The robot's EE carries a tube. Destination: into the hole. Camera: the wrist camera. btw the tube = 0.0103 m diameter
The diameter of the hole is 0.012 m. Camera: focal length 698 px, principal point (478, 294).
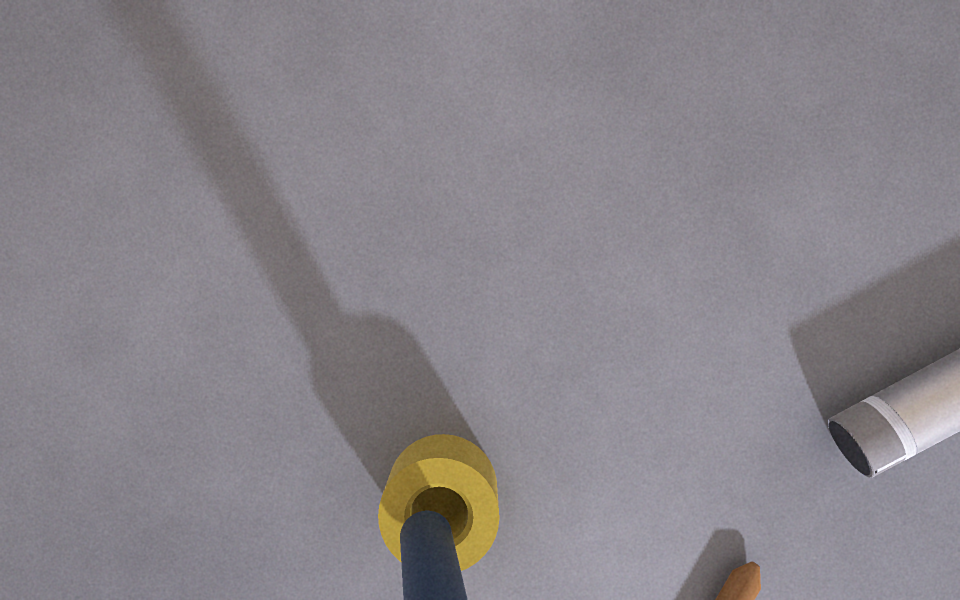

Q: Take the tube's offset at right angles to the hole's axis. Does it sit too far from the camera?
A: Yes.
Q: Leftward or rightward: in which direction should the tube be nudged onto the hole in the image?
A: Rightward
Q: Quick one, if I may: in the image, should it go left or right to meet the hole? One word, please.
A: right
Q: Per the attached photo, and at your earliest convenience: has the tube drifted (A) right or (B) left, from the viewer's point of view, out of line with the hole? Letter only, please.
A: B
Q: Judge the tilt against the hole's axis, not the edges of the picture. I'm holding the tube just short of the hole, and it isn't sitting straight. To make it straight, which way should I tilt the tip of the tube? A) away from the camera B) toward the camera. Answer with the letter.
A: B
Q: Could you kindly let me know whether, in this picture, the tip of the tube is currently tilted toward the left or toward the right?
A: The tip is tilted toward the left.
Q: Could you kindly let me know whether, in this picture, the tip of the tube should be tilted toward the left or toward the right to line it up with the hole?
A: The tip should be tilted toward the right.
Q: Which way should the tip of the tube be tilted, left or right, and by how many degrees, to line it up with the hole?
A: Right, 8 degrees
